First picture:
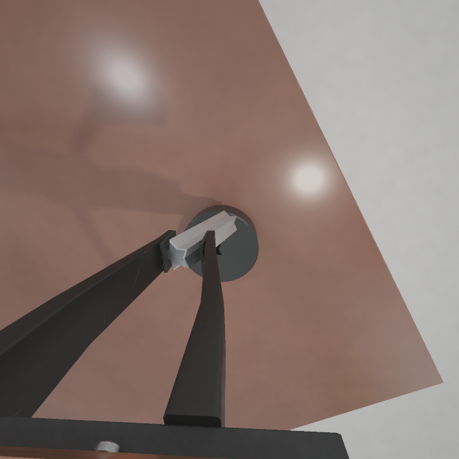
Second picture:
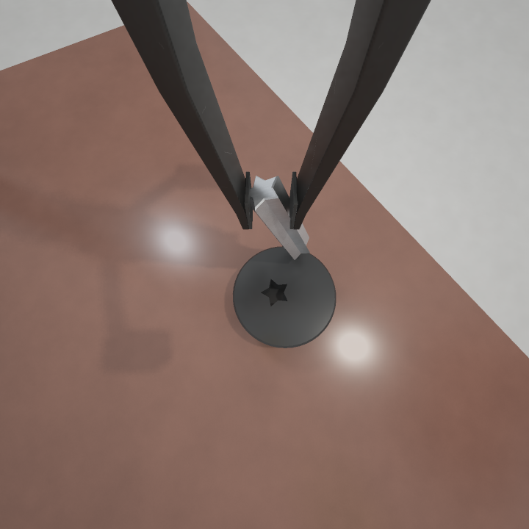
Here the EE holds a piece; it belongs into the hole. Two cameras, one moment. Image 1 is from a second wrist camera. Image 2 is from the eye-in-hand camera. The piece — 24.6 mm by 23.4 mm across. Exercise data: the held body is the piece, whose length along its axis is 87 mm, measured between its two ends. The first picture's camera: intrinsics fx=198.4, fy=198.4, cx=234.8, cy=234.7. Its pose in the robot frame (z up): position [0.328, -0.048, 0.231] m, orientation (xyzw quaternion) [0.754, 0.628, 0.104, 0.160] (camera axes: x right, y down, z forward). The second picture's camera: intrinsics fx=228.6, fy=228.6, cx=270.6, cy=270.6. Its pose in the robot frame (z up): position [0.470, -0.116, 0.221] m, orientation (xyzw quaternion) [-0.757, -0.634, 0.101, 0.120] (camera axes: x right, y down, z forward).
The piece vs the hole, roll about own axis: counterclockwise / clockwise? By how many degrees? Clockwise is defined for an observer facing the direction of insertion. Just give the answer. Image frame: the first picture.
0°

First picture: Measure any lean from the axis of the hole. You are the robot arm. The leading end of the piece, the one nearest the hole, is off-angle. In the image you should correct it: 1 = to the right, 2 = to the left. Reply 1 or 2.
2

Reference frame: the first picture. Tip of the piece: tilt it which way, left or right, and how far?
20° to the left

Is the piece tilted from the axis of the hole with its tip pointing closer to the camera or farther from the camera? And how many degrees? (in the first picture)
7° closer

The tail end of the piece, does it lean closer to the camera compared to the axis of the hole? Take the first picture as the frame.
No

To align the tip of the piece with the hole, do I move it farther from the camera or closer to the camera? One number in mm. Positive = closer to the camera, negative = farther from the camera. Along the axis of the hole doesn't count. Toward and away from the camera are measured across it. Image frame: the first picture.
-44

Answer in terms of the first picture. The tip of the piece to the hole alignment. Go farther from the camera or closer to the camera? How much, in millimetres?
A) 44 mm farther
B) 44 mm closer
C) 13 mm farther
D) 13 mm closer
A
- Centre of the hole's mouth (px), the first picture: (212, 249)
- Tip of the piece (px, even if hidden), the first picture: (228, 221)
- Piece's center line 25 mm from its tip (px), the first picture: (217, 229)
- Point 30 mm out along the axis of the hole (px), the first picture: (208, 261)
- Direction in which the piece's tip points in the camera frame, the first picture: [0.40, -0.34, 0.85]
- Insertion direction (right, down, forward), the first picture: [0.04, -0.37, 0.93]
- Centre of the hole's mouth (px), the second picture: (275, 292)
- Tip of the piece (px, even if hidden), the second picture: (298, 247)
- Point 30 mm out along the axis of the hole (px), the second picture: (276, 284)
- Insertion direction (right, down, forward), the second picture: [0.00, 0.31, 0.95]
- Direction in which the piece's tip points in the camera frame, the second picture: [0.36, 0.29, 0.89]

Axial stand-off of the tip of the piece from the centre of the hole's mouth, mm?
Can't tell exactly at this size: probably 0 to 20 mm. A closer look would settle it.
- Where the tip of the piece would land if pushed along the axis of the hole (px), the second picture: (297, 252)
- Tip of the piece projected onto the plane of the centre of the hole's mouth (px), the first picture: (229, 218)
